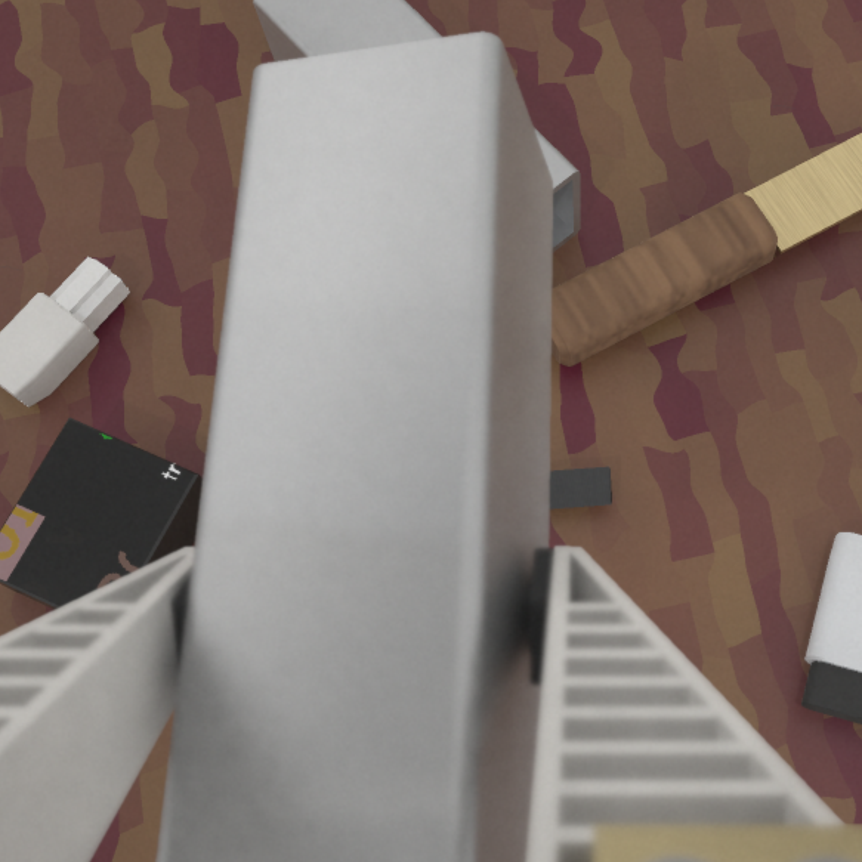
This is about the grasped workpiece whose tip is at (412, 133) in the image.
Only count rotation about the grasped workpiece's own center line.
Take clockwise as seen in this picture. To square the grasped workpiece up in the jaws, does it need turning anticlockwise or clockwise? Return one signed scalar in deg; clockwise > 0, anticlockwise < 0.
11
